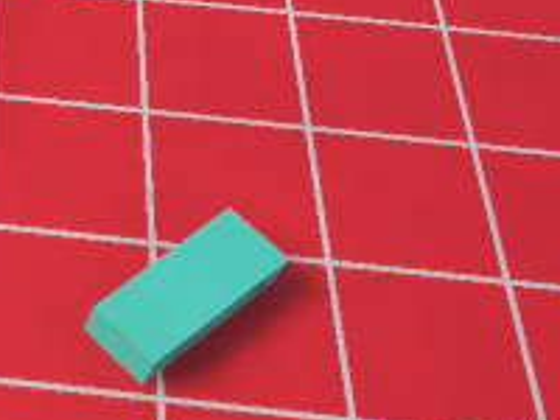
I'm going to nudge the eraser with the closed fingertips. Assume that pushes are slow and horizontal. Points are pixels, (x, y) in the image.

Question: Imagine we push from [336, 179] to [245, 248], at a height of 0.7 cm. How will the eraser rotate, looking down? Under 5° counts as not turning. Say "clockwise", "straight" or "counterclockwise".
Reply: straight
